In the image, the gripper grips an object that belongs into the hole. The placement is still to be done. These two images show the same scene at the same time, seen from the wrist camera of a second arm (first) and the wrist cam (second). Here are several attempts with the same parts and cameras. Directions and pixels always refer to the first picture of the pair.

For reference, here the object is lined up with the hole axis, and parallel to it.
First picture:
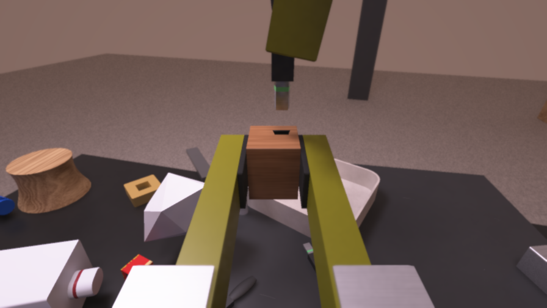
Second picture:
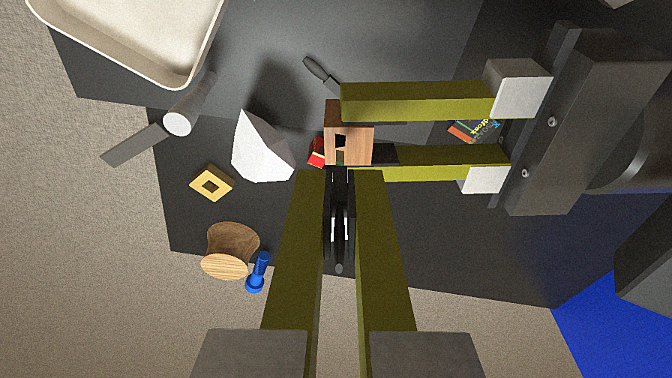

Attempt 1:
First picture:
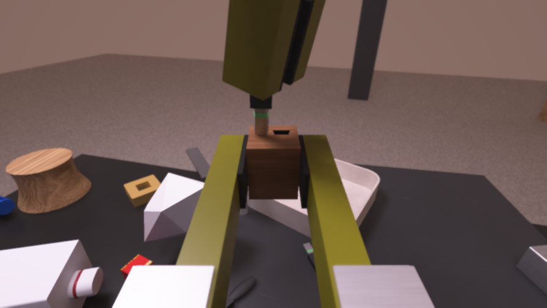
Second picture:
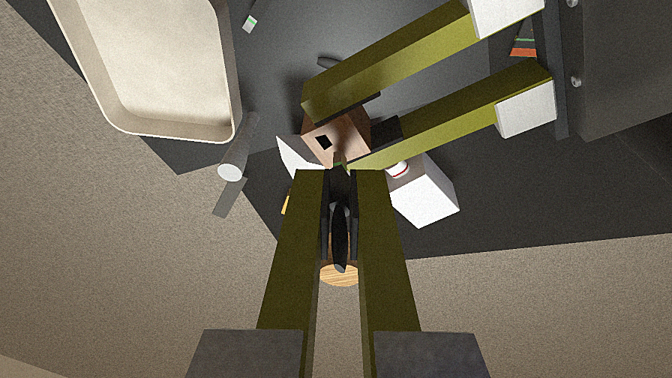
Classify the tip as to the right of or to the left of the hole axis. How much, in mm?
left, 10.5 mm

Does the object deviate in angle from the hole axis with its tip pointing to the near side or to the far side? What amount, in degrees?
far side, 3 degrees

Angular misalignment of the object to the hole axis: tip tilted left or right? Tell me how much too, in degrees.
left, 2 degrees

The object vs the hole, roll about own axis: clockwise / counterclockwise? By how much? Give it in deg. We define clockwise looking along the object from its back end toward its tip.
clockwise, 1 degree

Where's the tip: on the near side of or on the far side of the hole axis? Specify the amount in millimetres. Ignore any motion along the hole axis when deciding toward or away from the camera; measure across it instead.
near side, 3.3 mm
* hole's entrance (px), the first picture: [281, 132]
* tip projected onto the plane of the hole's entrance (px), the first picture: [261, 135]

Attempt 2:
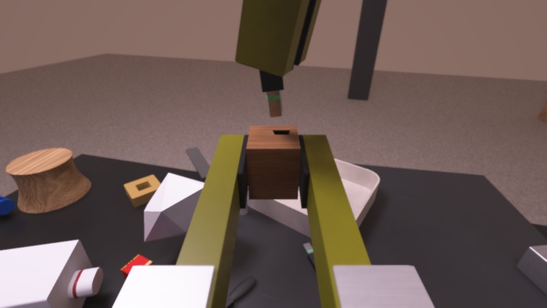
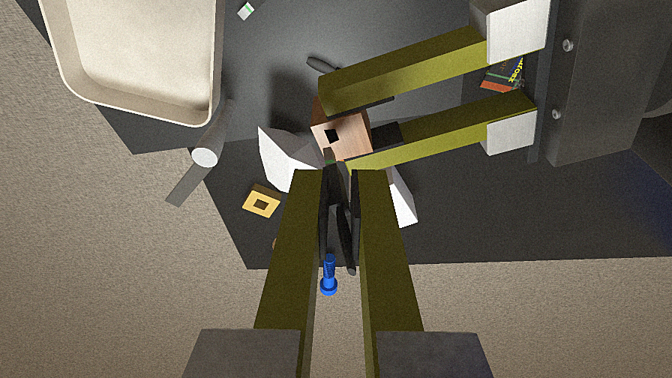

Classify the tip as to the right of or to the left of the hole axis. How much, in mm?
left, 2.9 mm

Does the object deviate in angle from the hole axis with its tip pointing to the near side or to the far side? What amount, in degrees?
far side, 7 degrees

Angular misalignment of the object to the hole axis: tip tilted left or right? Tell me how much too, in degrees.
right, 6 degrees

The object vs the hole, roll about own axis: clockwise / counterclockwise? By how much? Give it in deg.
counterclockwise, 2 degrees

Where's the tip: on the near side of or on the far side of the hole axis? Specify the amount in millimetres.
far side, 2.4 mm
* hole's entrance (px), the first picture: [281, 132]
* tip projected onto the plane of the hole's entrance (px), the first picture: [275, 130]

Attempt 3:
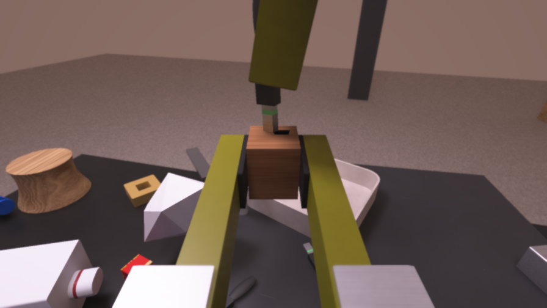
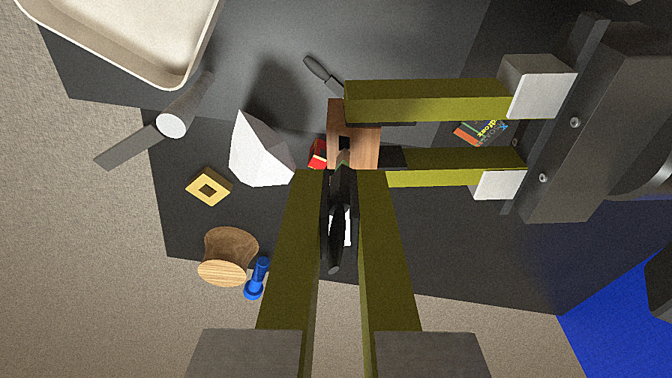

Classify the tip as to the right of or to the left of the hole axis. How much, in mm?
left, 5.9 mm

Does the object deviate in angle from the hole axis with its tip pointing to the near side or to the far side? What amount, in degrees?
near side, 3 degrees

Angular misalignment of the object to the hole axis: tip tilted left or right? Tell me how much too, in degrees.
right, 3 degrees

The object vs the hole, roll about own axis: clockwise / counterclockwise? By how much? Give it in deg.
clockwise, 30 degrees

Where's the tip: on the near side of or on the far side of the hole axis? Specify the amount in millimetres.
0.0 mm
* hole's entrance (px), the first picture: [281, 132]
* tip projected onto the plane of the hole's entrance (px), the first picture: [270, 132]

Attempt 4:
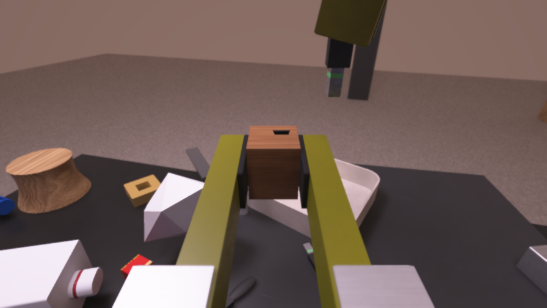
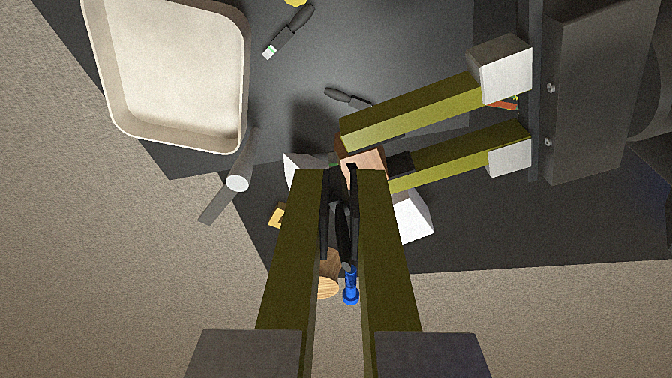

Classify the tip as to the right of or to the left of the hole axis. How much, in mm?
right, 24.7 mm

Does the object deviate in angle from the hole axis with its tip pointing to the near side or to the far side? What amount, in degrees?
far side, 5 degrees

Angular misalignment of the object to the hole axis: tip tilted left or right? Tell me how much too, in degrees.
left, 1 degree

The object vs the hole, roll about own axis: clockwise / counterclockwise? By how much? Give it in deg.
clockwise, 1 degree

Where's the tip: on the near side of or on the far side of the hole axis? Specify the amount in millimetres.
far side, 4.6 mm
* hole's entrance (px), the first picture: [281, 132]
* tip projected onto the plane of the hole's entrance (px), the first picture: [329, 131]

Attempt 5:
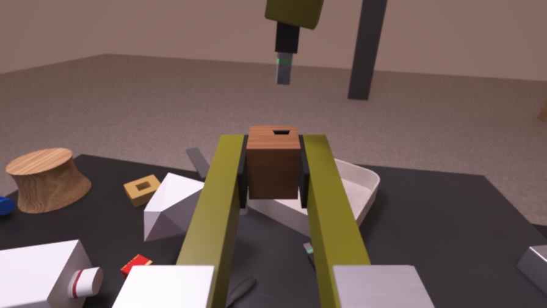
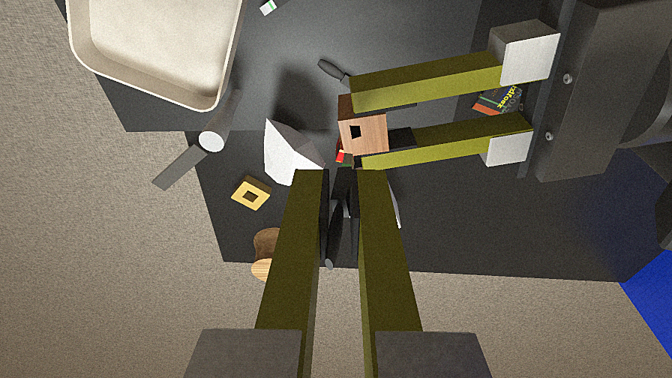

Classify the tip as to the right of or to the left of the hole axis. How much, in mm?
right, 0.3 mm

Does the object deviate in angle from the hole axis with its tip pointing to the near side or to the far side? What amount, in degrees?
near side, 7 degrees

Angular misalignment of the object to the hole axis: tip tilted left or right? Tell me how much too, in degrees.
left, 4 degrees

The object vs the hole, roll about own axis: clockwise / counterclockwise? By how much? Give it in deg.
counterclockwise, 1 degree

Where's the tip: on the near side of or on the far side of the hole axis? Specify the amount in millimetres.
far side, 3.7 mm
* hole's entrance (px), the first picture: [281, 132]
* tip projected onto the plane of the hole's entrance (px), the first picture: [282, 129]
